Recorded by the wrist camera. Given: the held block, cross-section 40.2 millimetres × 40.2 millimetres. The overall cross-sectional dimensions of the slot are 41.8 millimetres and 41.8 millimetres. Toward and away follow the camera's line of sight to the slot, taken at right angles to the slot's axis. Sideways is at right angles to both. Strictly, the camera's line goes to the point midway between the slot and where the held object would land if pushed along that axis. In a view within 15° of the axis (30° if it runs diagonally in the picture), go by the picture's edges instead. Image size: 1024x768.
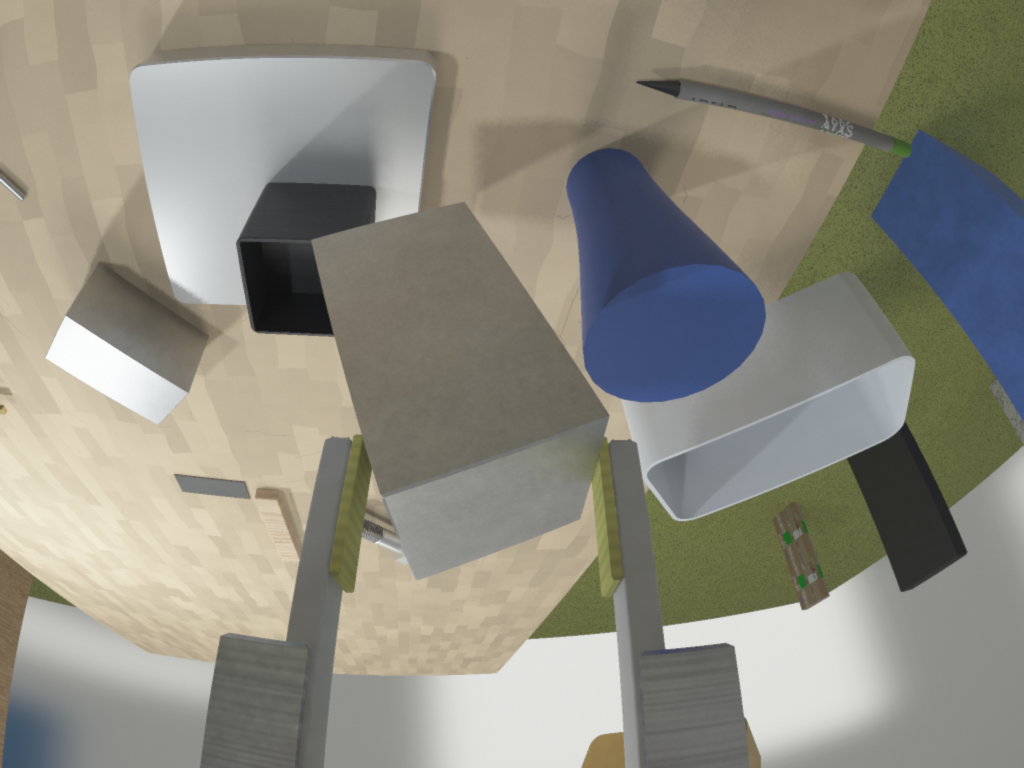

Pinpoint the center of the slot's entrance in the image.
(302, 291)
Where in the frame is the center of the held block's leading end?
(397, 279)
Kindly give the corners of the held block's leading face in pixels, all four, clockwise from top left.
(313, 240), (462, 202), (467, 312), (343, 348)
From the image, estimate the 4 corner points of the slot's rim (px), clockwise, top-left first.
(239, 241), (360, 245), (360, 336), (254, 331)
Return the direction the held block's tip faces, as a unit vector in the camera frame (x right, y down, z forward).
[-0.39, -0.72, 0.58]
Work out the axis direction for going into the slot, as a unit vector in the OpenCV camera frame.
[-0.09, -0.77, 0.64]
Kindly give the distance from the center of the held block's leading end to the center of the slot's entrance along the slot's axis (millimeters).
29.2 mm
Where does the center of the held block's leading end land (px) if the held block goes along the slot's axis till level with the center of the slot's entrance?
(403, 222)
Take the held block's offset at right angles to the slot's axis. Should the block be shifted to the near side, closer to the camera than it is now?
No
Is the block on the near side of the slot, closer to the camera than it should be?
Yes
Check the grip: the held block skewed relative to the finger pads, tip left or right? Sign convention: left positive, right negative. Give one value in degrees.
22.9
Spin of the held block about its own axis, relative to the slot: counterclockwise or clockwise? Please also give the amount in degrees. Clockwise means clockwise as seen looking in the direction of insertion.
Counterclockwise, 10.2°
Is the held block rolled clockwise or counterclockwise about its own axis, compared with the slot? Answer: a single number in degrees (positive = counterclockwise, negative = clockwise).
10.2
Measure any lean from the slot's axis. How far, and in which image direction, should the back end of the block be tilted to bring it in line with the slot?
16.7° to the left
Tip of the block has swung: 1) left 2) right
1
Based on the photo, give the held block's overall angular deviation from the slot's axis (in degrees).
17.7°
